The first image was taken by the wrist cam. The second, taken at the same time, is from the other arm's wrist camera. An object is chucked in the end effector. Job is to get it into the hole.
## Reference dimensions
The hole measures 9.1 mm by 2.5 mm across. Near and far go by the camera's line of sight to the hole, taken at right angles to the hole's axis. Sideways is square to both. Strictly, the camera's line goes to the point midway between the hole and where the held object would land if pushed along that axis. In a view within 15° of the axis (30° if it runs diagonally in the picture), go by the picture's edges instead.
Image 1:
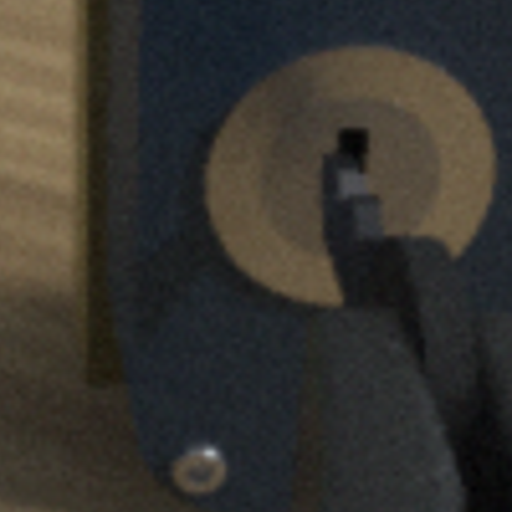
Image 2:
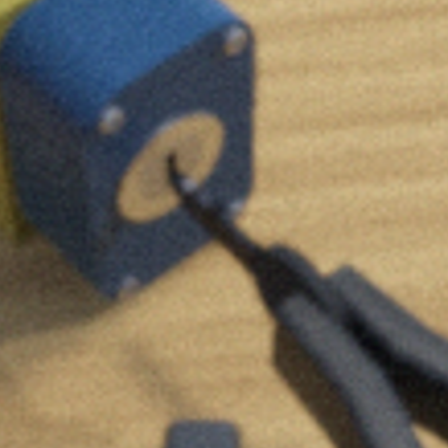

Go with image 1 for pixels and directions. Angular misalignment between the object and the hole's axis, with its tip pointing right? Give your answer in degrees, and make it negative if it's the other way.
2
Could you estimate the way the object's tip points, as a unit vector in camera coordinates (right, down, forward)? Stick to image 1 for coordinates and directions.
[0.02, -0.37, 0.93]
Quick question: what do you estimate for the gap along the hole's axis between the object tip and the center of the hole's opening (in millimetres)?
4 mm
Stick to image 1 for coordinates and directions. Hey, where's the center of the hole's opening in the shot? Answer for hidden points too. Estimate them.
(350, 179)
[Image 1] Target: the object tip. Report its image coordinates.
(333, 169)
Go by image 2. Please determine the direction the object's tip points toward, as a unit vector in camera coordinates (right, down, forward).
[-0.60, -0.61, 0.51]
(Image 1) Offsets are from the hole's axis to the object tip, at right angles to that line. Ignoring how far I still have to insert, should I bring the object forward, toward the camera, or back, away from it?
I should bring it back.
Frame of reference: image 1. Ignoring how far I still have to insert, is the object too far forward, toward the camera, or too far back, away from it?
It's too far forward.
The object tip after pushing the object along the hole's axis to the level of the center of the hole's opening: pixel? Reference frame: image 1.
(325, 148)
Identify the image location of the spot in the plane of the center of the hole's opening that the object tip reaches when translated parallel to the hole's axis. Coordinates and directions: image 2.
(161, 165)
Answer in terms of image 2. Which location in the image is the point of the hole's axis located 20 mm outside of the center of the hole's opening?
(247, 239)
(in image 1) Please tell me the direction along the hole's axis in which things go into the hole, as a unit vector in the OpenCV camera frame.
[-0.01, -0.37, 0.93]
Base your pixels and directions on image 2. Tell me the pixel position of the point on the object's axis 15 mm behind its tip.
(230, 233)
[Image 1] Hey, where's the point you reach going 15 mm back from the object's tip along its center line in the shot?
(366, 265)
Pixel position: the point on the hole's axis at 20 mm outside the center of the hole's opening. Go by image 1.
(403, 307)
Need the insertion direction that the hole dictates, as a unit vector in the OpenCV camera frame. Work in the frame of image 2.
[-0.62, -0.60, 0.50]
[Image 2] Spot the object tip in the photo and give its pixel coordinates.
(174, 177)
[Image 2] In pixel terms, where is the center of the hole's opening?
(171, 168)
